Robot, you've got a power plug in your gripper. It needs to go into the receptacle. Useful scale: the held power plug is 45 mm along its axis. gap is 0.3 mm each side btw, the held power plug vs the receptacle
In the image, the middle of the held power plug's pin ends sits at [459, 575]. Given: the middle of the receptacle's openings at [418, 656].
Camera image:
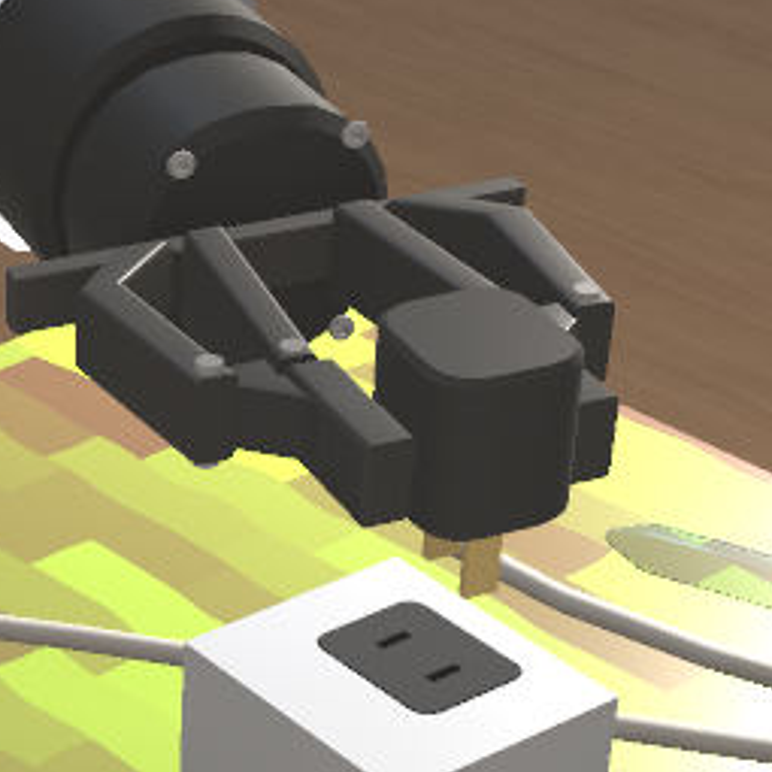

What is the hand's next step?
Roll the power plug 14° counterclockwise, as seen from its rear end. Move the power plug 5.5 mm left and 6.4 mm farther from the camera. Then slide it straight in.

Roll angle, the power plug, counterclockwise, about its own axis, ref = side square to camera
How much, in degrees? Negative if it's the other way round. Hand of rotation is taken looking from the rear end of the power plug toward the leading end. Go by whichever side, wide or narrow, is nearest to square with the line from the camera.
31
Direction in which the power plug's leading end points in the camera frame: [0.05, 0.82, 0.57]
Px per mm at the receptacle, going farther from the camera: 3.2
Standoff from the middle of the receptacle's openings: 20.9 mm
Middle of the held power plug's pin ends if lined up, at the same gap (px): [427, 552]
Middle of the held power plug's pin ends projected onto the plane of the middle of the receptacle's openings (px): [448, 679]
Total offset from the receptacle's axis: 8.4 mm
